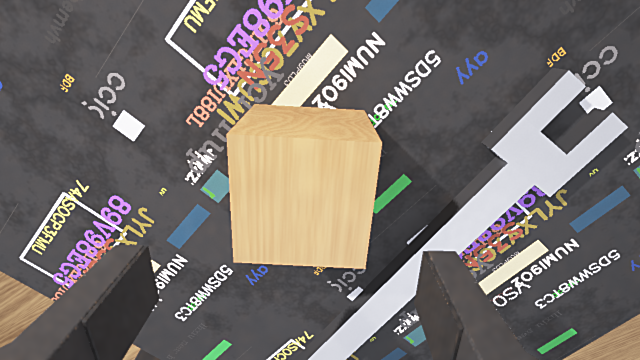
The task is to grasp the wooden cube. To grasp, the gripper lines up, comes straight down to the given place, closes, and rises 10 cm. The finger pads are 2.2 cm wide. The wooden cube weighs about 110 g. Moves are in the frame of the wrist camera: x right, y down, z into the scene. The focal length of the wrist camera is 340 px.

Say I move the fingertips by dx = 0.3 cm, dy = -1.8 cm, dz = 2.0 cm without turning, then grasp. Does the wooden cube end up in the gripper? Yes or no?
No

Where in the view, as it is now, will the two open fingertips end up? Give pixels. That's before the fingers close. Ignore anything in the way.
(188, 212) and (412, 216)

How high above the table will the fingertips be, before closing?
6.1 cm

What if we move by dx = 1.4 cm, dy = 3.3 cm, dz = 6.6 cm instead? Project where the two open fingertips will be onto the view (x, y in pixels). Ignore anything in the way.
(242, 300) and (407, 303)
